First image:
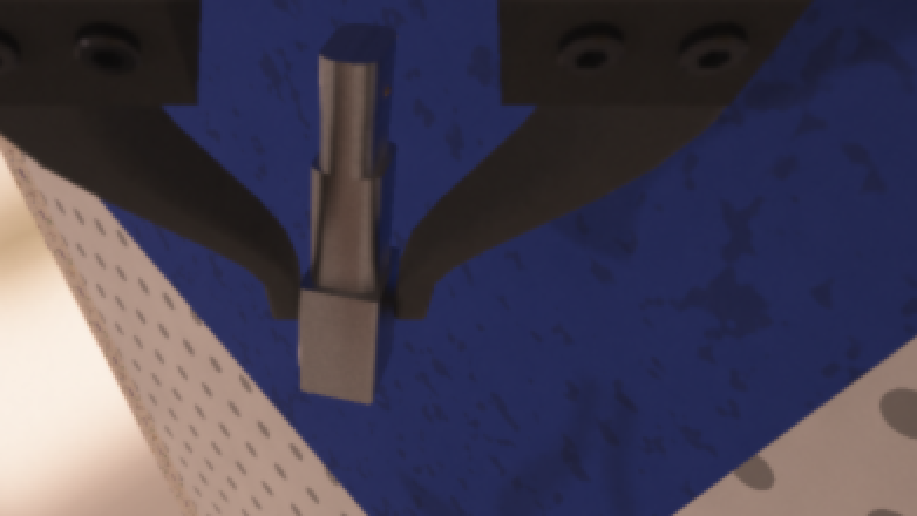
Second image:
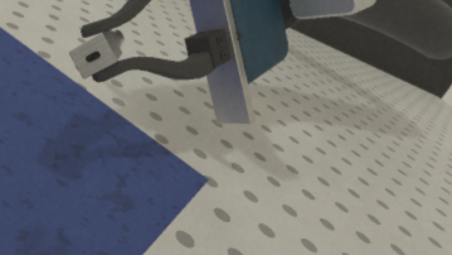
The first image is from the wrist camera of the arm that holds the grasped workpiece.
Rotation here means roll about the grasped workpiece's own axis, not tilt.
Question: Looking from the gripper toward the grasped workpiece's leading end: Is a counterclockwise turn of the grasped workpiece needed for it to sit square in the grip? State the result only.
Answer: yes
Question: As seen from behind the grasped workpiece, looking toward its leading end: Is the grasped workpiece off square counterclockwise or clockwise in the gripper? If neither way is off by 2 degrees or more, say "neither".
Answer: clockwise
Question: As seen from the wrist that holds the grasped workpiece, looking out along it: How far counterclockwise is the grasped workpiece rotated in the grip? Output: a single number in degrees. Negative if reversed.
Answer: -15
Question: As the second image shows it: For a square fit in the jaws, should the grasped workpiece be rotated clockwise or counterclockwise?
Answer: clockwise
